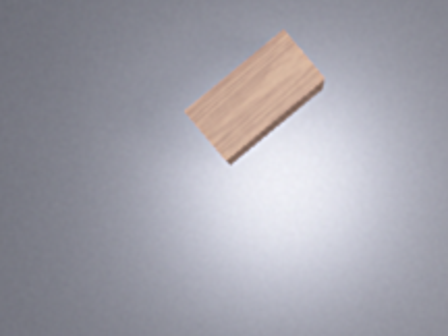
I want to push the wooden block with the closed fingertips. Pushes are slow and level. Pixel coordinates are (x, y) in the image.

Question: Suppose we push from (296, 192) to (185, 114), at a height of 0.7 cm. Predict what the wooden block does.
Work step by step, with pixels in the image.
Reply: In the image, it goes mostly left.
The center of mass is at (256, 99).
The push's line passes below the center of mass.
Pushing left, below the center of mass, turns it clockwise.
Answer: It slides, and turns clockwise by about 45° (seen from above).
